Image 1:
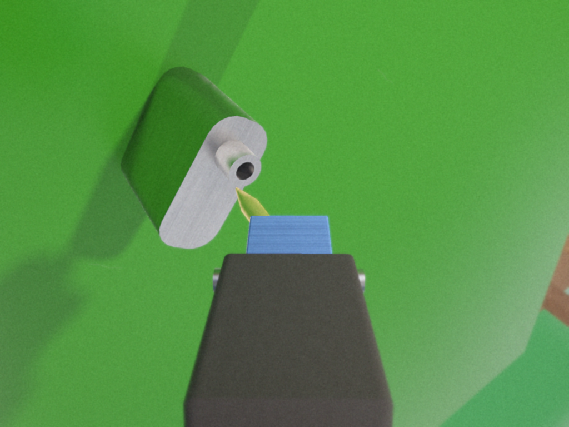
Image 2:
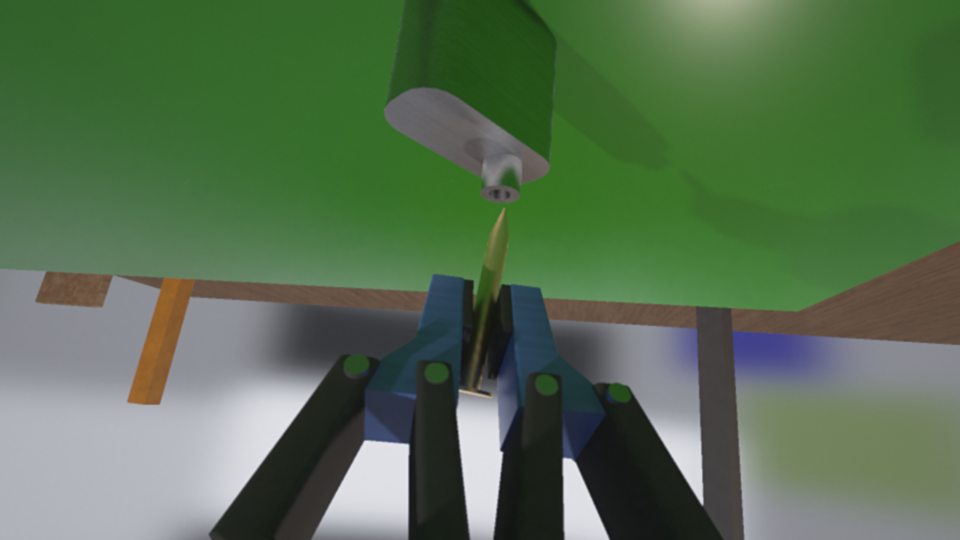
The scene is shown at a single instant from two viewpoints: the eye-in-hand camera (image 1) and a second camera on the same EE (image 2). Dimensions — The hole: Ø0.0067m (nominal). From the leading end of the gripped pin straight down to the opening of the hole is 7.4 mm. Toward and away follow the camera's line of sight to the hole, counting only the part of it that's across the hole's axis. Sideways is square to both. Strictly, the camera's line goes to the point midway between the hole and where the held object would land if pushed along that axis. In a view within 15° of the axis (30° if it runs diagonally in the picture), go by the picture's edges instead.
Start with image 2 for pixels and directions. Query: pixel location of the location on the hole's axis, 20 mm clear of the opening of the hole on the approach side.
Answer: x=494, y=258
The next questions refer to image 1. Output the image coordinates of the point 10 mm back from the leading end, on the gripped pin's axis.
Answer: x=252, y=209
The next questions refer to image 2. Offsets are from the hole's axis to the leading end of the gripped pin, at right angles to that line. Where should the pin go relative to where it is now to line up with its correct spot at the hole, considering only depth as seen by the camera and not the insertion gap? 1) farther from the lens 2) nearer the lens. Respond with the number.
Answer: 1
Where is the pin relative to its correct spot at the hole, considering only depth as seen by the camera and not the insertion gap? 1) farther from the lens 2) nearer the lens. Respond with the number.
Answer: 2
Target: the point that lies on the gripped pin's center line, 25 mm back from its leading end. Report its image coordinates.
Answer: x=487, y=294
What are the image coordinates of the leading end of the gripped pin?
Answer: x=505, y=208
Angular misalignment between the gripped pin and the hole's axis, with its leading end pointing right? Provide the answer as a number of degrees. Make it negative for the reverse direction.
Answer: +6
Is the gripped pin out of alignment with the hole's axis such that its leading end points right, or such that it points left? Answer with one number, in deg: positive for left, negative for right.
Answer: -6
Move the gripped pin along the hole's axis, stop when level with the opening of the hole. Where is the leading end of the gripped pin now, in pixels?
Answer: x=507, y=184
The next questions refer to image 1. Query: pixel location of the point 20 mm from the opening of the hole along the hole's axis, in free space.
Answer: x=277, y=205
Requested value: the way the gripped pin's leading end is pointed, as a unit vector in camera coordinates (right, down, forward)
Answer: [-0.53, -0.64, 0.56]
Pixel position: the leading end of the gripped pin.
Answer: x=236, y=188
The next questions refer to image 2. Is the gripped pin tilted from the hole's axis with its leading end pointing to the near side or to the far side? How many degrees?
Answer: far side, 1°
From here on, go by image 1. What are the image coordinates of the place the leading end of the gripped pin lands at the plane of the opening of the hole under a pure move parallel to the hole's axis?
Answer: x=225, y=176
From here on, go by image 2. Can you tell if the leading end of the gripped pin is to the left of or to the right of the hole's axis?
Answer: right
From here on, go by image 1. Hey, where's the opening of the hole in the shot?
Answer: x=245, y=171
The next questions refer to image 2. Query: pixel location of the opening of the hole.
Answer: x=500, y=194
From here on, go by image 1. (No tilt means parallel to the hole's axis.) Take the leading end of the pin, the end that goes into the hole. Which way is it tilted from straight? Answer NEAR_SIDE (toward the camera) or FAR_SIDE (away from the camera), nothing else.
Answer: NEAR_SIDE
